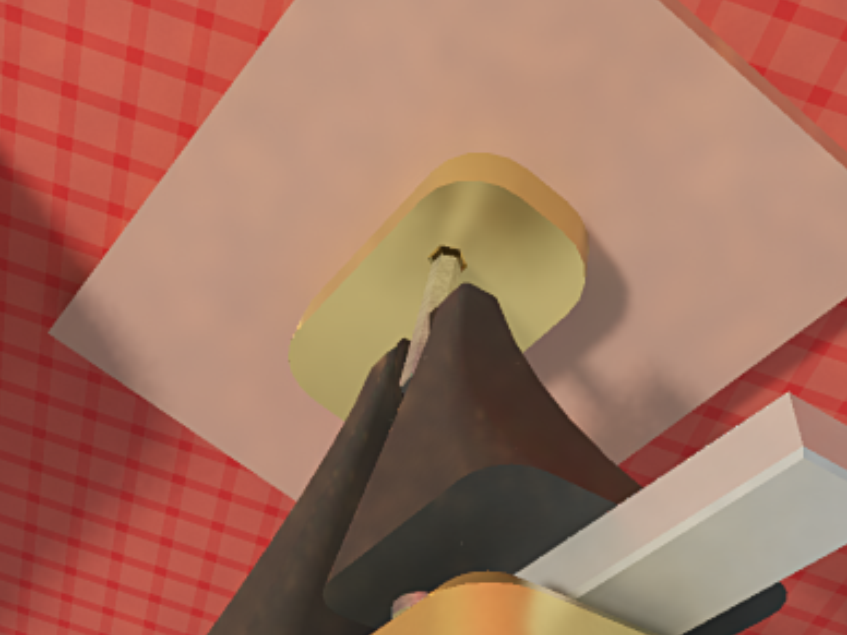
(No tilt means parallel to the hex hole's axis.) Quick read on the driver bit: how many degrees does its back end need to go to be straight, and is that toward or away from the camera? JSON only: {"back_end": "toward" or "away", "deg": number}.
{"back_end": "away", "deg": 7}
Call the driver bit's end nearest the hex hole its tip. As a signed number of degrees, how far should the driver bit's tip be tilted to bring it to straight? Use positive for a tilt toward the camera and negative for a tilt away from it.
+7°
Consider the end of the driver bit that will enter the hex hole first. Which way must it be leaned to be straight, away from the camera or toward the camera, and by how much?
Toward the camera, 7°
